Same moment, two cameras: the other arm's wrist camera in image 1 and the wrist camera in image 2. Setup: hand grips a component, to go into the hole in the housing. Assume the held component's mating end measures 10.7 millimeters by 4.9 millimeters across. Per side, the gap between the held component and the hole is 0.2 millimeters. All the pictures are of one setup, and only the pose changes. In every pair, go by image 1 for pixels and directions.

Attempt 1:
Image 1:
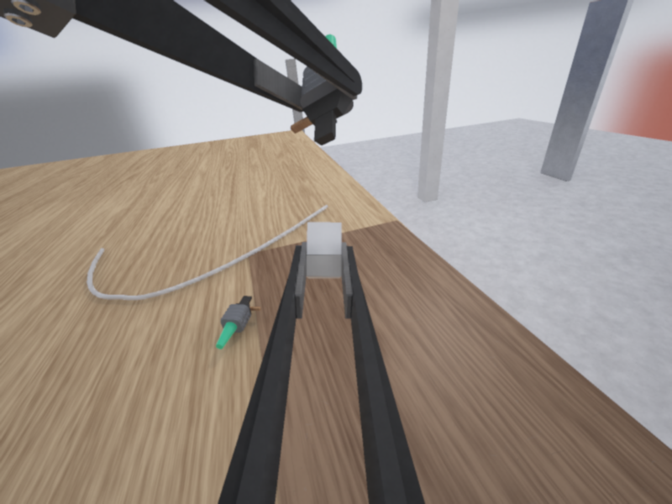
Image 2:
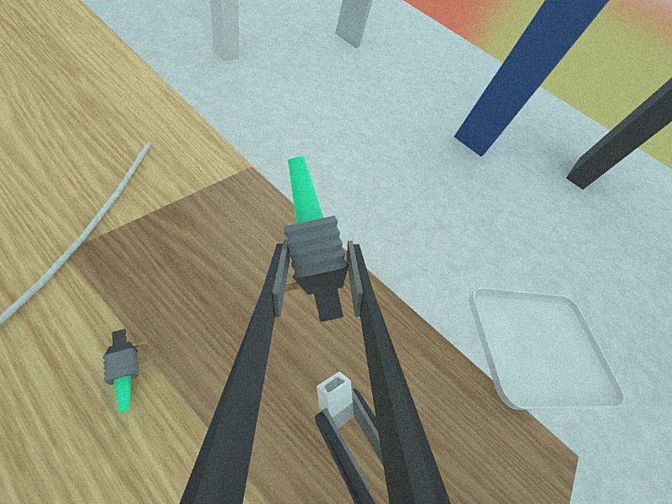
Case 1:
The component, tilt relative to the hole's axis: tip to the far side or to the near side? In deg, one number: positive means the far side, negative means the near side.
-14
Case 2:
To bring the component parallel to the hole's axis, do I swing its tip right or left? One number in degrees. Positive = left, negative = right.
-2
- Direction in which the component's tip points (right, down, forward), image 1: [-0.02, 0.92, -0.39]

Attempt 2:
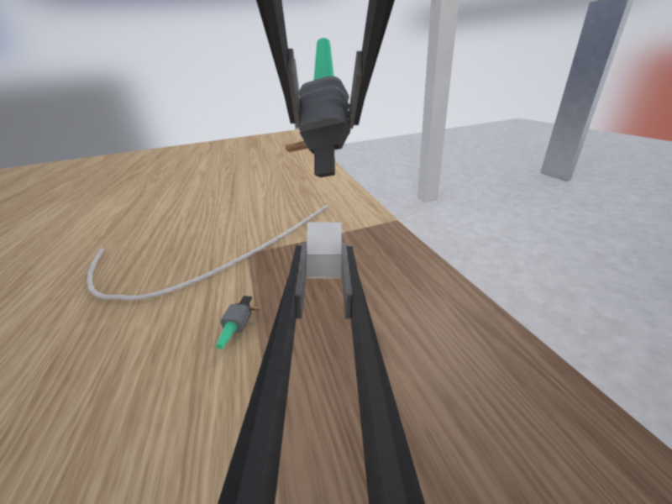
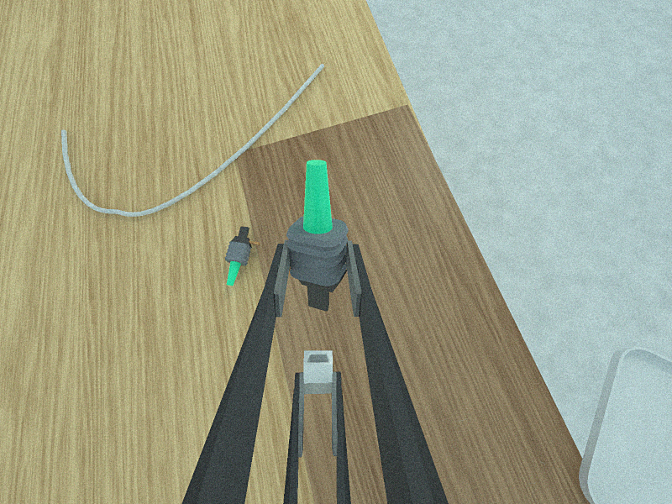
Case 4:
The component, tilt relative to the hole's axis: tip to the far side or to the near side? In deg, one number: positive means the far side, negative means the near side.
3
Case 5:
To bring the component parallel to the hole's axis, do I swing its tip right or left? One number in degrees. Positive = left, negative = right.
1
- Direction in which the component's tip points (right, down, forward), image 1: [0.02, 0.99, -0.11]

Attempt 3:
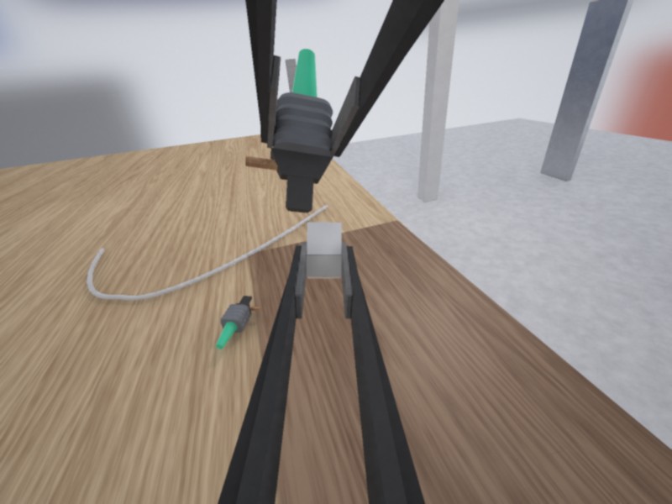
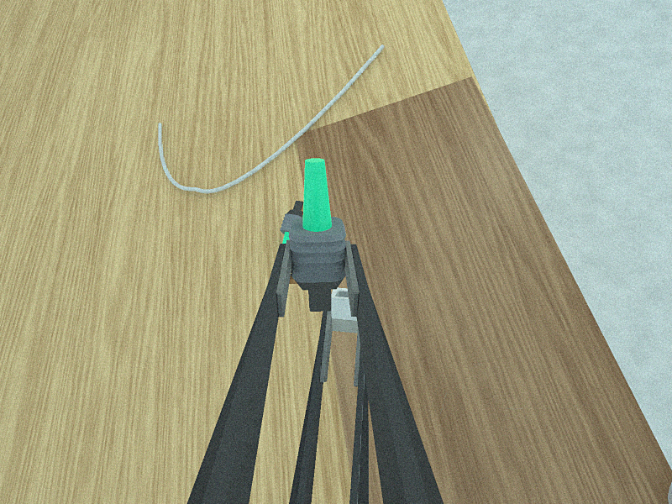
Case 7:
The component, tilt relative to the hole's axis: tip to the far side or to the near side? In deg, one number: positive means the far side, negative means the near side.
0
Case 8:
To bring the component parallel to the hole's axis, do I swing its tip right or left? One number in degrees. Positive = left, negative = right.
-2
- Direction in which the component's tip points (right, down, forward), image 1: [-0.03, 0.99, -0.17]

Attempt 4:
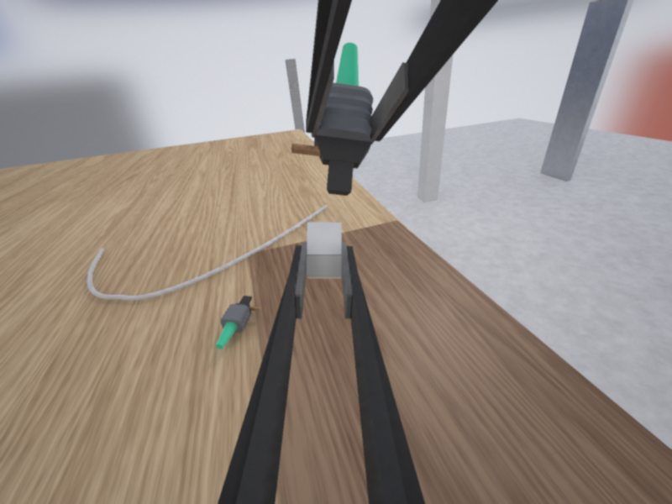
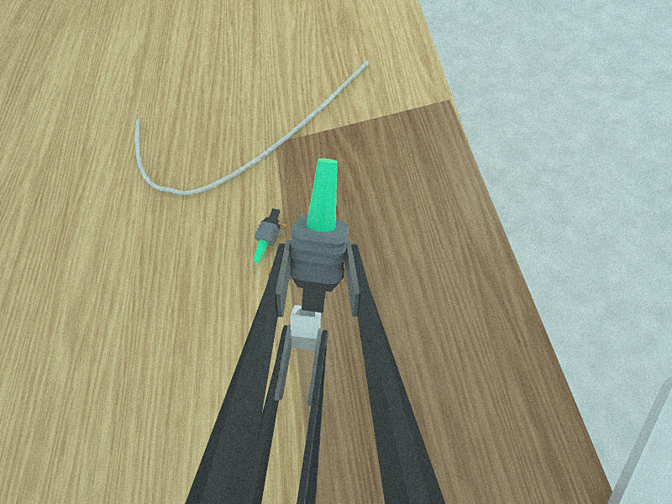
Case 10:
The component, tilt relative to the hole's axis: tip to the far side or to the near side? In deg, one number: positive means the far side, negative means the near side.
-1
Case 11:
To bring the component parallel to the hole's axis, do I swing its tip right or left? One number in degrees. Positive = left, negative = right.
-4
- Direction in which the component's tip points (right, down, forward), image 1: [-0.08, 0.98, -0.17]

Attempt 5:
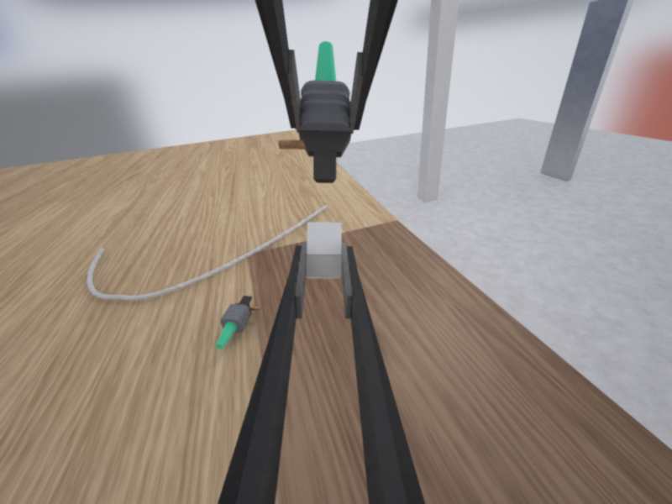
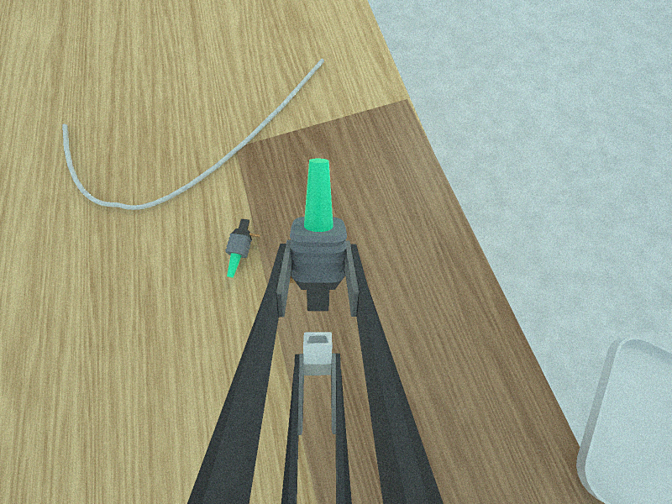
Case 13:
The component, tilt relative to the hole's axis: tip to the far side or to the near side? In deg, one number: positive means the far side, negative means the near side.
0
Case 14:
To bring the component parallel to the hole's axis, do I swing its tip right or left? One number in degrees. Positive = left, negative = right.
0
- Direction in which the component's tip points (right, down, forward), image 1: [0.00, 0.99, -0.16]
